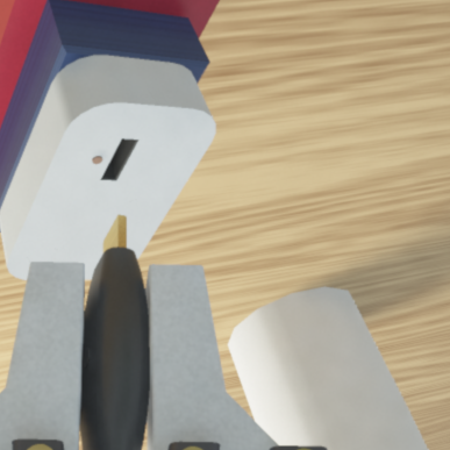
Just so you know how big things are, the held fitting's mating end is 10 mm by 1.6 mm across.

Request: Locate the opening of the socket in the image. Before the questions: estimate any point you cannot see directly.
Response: (119, 160)

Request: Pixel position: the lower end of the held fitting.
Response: (114, 228)

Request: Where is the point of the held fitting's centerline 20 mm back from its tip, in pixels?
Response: (113, 335)

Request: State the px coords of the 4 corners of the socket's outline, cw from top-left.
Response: (122, 139), (137, 140), (116, 179), (102, 179)

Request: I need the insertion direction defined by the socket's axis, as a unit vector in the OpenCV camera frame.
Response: [-0.25, -0.70, 0.67]

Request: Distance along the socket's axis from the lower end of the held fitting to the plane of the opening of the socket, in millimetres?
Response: 12.6 mm

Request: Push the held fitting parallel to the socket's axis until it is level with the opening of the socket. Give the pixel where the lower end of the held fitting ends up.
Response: (98, 174)

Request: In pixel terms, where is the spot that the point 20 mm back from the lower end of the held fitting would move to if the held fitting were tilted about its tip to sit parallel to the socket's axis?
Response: (144, 328)

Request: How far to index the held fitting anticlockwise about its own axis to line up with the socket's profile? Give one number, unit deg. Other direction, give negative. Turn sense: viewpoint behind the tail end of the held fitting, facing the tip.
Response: -5

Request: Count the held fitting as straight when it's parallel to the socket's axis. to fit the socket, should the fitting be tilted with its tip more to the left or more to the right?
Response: left

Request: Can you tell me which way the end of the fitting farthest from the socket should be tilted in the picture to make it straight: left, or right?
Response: Right

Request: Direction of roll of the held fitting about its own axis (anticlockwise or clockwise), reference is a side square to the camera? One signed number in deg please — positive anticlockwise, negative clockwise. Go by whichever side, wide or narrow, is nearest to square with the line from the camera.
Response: -16

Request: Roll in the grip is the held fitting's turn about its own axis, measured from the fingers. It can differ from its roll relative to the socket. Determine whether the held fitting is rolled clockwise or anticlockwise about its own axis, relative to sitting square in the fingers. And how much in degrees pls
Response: 14° clockwise

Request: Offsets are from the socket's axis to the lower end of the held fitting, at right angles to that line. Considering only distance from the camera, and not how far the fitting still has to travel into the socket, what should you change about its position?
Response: Move it closer to the camera

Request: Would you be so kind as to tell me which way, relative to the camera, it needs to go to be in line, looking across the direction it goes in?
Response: Toward the camera
